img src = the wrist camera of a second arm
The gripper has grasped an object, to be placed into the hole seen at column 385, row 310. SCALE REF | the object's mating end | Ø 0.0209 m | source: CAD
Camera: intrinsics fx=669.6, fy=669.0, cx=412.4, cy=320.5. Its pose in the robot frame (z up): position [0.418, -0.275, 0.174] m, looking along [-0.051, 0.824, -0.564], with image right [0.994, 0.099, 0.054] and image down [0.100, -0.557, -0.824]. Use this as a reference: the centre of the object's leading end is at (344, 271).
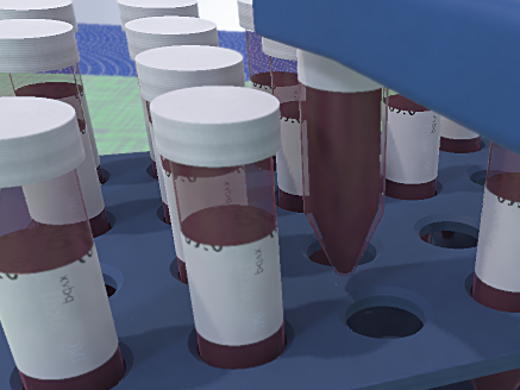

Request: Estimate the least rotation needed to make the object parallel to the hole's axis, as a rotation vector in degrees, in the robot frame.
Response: [0, 0, 0]

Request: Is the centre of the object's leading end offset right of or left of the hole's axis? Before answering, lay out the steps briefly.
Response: Leading end at (344, 271), hole at (385, 310)
Gap along the axis ≈ 6.0 mm
Pushed straight in, it lands at (344, 290)
Its miss has a component of 41.2 px left
Scale that way ≈ 3.65 px/mm
Offset = 41.2 / 3.65 = 11.3 mm
So: Left

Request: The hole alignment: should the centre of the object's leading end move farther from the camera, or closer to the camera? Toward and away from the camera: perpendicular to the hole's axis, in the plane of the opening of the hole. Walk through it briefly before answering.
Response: Leading end at (344, 271), hole at (385, 310)
Gap along the axis ≈ 6.0 mm
Pushed straight in, it lands at (344, 290)
Its miss has a component of 19.6 px farther from the camera
Scale that way ≈ 1.96 px/mm
Offset = 19.6 / 1.96 = 10.0 mm
So: Closer

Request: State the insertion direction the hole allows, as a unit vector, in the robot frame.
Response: [0.00, 0.00, -1.00]

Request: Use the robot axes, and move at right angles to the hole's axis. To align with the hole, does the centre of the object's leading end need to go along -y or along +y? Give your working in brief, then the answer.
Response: Move right ≈ 11.3 mm, along [0.99, 0.15, 0.00]
Move farther from the camera ≈ -10.0 mm, along [-0.15, 0.99, 0.00]
y: 11.3 × 0.15 + -10.0 × 0.99 = -8.2 mm
So: -y
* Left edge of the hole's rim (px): (344, 310)
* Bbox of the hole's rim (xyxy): [344, 289, 425, 334]
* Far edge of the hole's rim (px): (384, 289)
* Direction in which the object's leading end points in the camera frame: [-0.06, 0.82, 0.56]
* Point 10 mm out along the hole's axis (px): (386, 278)
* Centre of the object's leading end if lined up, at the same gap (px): (386, 291)
